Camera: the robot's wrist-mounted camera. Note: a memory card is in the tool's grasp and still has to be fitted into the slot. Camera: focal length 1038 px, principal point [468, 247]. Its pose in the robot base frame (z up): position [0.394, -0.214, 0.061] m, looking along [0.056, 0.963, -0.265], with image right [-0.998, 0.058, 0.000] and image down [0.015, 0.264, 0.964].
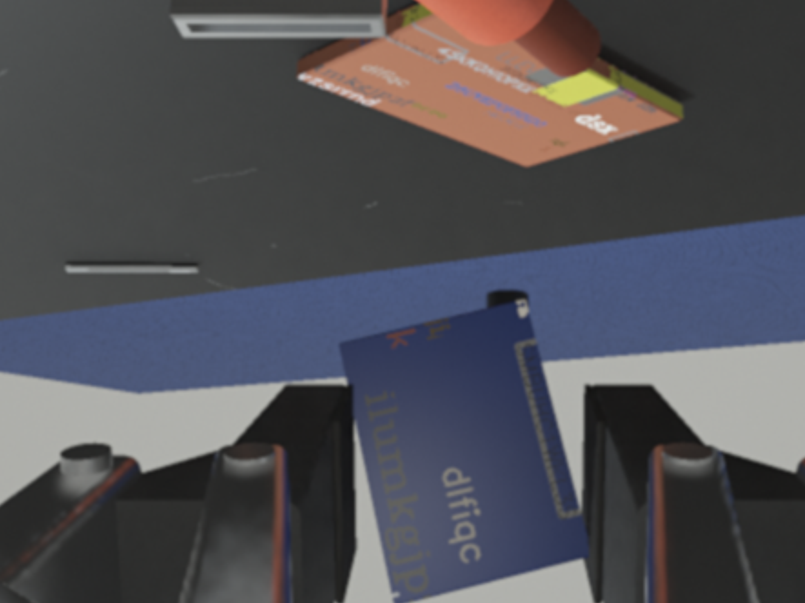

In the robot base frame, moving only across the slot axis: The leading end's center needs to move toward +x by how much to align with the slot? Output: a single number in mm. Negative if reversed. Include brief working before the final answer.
Move to the right ≈ -20.9 mm, along [-0.98, 0.17, 0.00]
Move further from the camera ≈ 0.3 mm, along [0.17, 0.98, 0.00]
x: -20.9 × -0.98 + 0.3 × 0.17 = 20.5 mm
Answer: 20.5
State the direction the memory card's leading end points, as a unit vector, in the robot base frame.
[0.23, -0.02, -0.97]
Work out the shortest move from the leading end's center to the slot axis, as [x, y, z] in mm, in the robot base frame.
[20.6, -3.3, 0.0]
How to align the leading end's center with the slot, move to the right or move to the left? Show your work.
Leading end at [432, 322], slot at [279, 28]
Gap along the axis ≈ 39.7 mm
Pushed straight in, it lands at [435, 35]
Its miss has a component of 155.5 px to the right
Scale that way ≈ 7.44 px/mm
Offset = 155.5 / 7.44 = 20.9 mm
Answer: left
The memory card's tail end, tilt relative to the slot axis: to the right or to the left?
right
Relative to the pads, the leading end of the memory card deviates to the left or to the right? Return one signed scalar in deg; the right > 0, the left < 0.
-14
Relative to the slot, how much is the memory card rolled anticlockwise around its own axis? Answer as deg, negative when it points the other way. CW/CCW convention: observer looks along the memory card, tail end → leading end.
0
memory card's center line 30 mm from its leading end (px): [489, 563]
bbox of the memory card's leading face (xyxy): [338, 298, 525, 345]
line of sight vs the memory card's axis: 79°
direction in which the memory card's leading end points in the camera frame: [-0.24, -0.94, 0.26]
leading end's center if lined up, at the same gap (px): [264, 318]
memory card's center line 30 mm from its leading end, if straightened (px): [430, 571]
